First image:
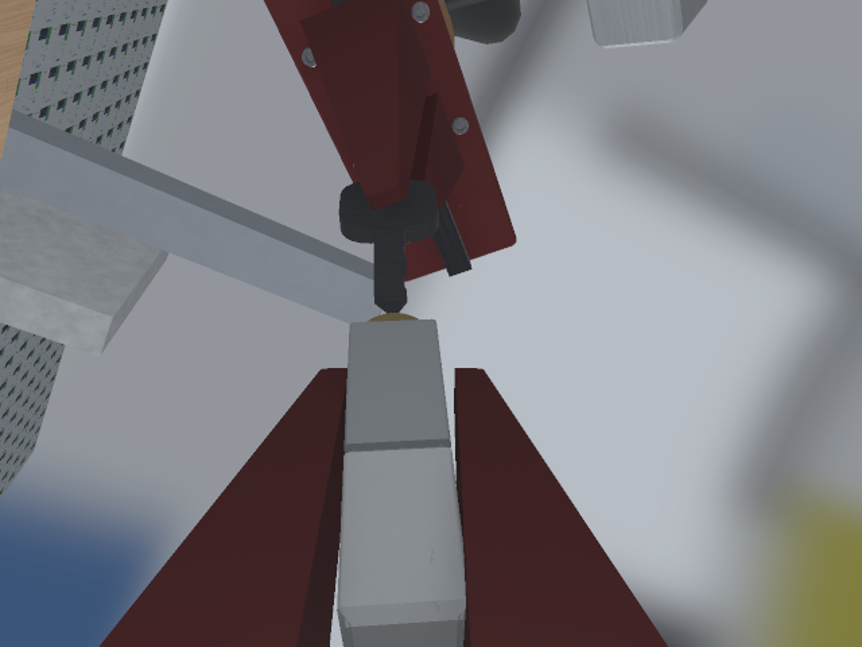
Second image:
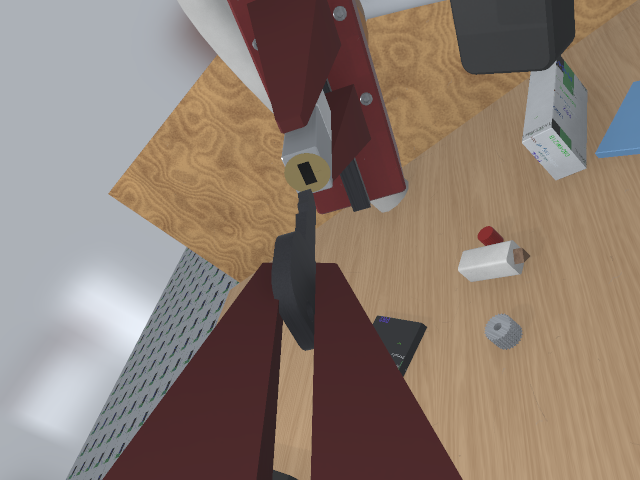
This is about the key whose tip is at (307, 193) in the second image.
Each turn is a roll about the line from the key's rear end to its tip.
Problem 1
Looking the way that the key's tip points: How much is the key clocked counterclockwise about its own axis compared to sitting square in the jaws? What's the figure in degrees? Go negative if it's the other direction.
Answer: +20.0

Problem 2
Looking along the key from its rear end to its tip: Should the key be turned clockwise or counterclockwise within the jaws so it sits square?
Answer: Clockwise

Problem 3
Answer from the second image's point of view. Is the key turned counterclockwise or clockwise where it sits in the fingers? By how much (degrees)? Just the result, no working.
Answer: Counterclockwise, 20.0 deg

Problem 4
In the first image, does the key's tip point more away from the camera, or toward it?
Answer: Toward

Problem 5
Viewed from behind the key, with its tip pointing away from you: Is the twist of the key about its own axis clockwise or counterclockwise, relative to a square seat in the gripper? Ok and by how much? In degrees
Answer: Counterclockwise, 20.0 deg
